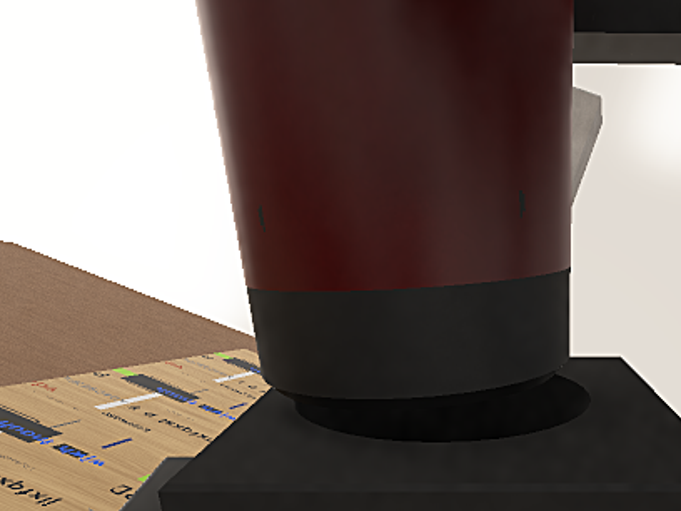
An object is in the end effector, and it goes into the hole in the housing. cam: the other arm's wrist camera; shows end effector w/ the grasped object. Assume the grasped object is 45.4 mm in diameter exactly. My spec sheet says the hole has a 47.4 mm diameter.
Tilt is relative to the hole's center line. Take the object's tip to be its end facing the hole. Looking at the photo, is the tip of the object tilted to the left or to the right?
To the right.
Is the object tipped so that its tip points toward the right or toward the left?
Its tip points toward the right.
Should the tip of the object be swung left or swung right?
It should be swung left.
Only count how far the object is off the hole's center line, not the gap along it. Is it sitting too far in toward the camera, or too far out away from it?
Too far in toward the camera
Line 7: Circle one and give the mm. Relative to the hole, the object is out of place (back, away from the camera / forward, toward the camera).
Forward, toward the camera, 5 mm
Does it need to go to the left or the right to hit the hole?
right
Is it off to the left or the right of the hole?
left
